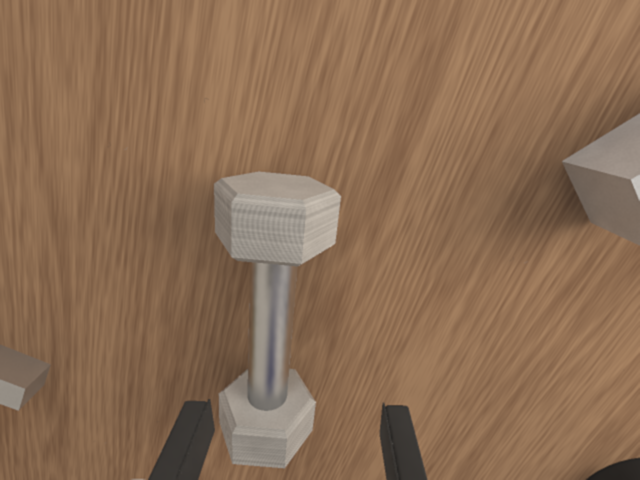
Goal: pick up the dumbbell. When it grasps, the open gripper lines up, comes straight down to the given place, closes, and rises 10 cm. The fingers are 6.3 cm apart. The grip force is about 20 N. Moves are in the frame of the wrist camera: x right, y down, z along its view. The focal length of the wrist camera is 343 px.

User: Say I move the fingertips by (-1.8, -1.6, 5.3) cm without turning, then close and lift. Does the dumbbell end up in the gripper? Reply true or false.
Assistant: false
